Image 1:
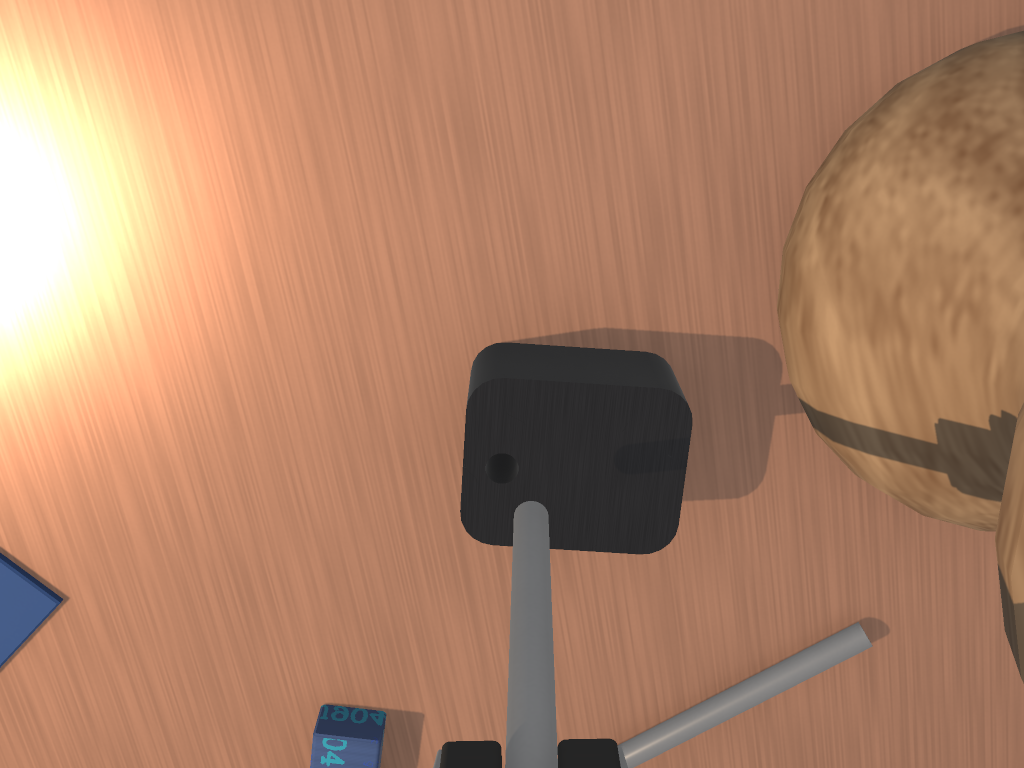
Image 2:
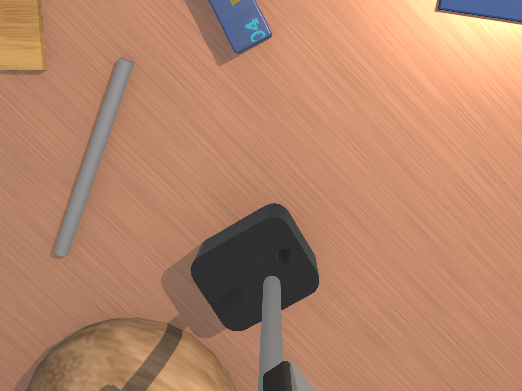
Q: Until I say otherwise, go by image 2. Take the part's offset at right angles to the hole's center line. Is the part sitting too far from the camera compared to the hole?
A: Yes
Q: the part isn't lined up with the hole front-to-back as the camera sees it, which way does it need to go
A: forward, toward the camera
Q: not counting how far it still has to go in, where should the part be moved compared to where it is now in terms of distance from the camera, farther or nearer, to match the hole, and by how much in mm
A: nearer, 3.7 mm
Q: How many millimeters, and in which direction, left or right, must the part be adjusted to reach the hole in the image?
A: 5.3 mm, right
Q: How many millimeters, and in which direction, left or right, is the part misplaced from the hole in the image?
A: 5.3 mm, left
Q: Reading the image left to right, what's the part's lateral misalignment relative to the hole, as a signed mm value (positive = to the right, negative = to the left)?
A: -5.3 mm
